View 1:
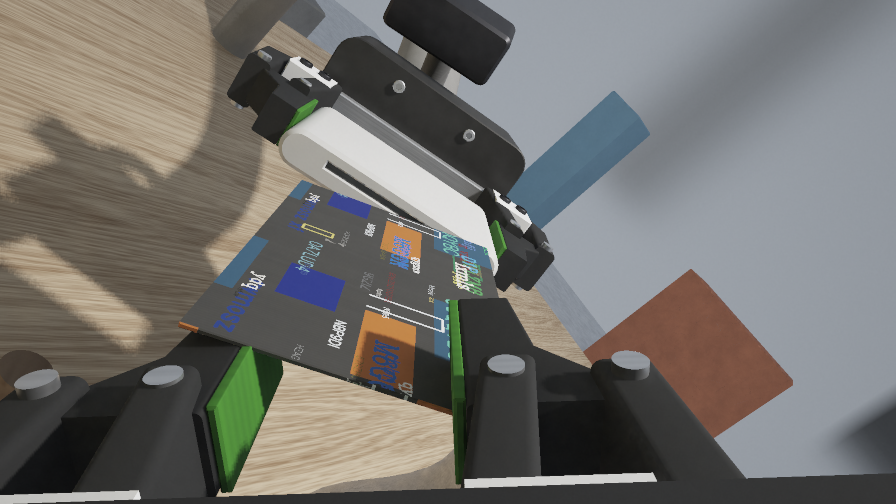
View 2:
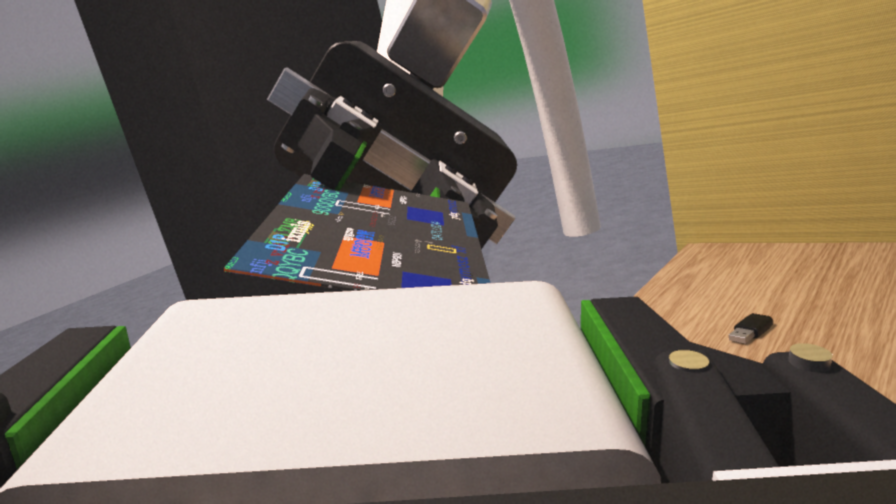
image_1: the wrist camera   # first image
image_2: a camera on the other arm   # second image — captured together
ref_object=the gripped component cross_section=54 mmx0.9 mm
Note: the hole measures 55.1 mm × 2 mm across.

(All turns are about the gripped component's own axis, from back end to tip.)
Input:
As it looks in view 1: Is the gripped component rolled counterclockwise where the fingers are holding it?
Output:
no
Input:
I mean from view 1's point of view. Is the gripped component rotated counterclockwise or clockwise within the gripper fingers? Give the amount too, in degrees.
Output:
23 degrees clockwise
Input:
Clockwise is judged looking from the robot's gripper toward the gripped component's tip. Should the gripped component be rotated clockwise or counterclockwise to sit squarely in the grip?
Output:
counterclockwise
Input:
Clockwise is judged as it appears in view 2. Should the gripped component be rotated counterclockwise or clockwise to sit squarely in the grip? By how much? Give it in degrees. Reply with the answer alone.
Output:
23 degrees clockwise
